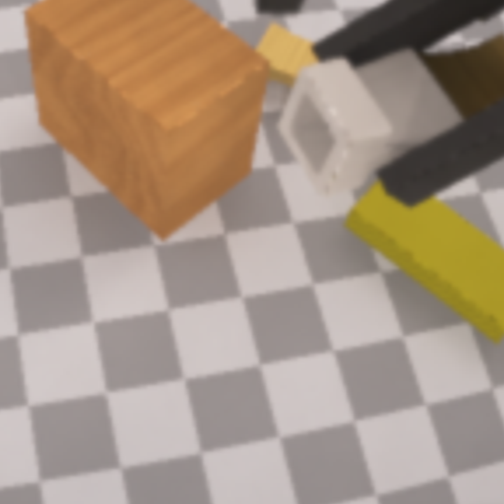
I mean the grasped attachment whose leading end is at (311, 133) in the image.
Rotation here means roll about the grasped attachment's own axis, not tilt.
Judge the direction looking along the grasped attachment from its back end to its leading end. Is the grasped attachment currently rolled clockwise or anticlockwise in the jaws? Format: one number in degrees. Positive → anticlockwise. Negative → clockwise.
-10

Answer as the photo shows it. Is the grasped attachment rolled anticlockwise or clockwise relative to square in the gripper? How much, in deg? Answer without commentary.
10° anticlockwise

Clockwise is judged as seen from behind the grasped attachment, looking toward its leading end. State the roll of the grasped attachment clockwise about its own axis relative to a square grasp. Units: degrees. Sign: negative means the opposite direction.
10
